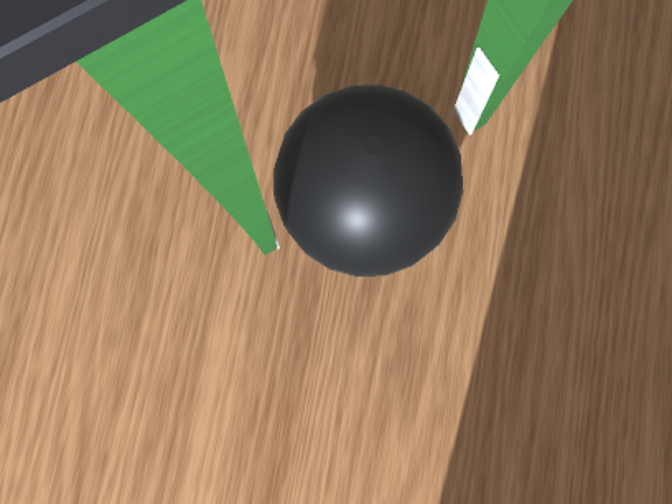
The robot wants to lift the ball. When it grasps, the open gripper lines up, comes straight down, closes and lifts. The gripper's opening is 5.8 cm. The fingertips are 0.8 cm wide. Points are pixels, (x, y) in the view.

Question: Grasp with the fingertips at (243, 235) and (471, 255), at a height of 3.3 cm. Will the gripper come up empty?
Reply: Yes.
